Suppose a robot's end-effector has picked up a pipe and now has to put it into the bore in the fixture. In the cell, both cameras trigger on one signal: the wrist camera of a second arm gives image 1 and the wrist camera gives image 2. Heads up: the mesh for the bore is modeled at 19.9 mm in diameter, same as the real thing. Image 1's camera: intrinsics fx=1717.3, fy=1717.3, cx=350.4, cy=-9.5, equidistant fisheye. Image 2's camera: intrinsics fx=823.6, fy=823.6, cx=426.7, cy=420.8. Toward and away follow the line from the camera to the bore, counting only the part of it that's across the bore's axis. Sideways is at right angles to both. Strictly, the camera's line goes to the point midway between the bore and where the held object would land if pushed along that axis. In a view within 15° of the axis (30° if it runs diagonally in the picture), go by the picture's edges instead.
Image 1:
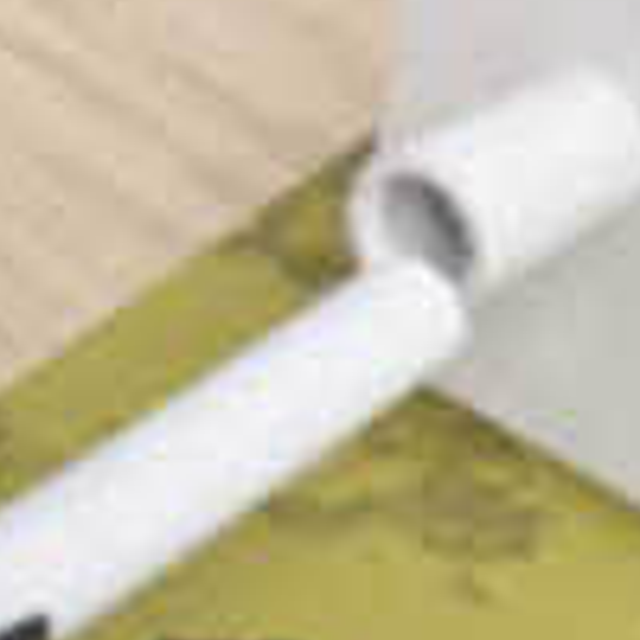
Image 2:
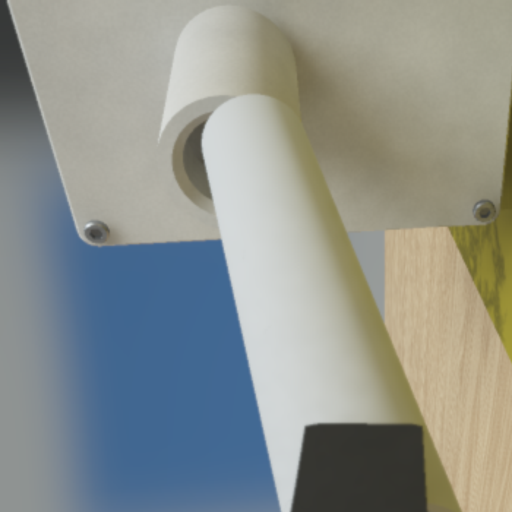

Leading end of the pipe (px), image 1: (417, 308)
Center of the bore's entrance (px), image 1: (416, 237)
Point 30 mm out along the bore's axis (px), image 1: (298, 300)
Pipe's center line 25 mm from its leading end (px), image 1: (313, 382)
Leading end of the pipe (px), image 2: (255, 145)
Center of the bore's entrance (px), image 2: (232, 167)
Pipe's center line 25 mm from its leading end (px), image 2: (276, 213)
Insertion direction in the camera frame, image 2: [-0.15, -0.69, 0.71]
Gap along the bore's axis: 10 mm
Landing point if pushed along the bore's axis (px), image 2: (255, 123)
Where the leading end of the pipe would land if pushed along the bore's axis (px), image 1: (452, 287)
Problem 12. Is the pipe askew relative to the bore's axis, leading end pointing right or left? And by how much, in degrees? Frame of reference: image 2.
Left, 8.1°
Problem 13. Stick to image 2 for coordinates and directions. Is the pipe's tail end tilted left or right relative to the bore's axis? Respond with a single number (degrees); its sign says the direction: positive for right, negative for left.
8.1
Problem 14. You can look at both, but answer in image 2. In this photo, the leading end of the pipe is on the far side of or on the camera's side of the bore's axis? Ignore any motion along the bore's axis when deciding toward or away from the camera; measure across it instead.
Camera's side
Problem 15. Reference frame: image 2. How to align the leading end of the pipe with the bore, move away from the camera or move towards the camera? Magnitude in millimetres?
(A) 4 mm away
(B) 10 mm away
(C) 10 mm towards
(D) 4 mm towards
B
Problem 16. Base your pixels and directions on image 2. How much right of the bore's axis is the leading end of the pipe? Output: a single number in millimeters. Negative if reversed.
4
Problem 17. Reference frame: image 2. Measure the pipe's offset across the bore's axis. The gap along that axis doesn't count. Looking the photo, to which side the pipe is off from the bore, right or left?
Right
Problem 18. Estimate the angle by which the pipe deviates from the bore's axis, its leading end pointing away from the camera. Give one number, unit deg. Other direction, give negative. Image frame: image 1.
-6.9
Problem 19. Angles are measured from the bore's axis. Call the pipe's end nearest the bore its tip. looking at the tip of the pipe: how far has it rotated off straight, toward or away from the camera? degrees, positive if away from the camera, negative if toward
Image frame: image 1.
-6.9°
